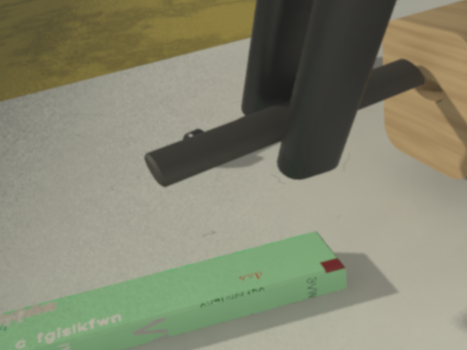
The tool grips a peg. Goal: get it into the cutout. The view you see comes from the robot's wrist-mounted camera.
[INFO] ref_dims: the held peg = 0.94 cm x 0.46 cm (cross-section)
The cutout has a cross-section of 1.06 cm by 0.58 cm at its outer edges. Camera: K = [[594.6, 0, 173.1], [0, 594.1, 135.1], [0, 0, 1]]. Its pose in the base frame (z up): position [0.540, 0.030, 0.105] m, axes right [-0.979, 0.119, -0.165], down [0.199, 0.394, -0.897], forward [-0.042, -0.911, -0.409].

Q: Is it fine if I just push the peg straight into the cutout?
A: Not yet. Tilt the peg's tail end 3.1 degrees up in the image and 5.9 degrees away from the camera, pivoting on its tip. Roll it 26.0 degrees counterclockwise, as seen from its tail end. Move the peg 5.6 mm down in the image. Then guide it straight in.
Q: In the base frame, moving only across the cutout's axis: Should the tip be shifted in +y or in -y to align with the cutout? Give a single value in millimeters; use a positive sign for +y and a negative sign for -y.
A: 2.4
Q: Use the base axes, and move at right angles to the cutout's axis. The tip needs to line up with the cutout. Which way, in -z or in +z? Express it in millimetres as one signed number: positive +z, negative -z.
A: -5.0
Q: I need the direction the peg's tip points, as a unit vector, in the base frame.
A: [-0.94, -0.34, 0.00]
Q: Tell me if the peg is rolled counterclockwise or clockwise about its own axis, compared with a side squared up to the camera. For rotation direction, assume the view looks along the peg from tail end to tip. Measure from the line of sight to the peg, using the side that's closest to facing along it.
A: Counterclockwise
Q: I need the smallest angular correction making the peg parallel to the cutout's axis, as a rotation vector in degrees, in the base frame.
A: [0, 0, -7]
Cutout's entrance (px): (427, 89)
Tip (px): (413, 70)
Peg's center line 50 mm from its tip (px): (246, 134)
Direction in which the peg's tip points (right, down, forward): [0.88, -0.32, 0.35]
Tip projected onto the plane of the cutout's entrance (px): (420, 68)
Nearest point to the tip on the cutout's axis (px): (419, 92)
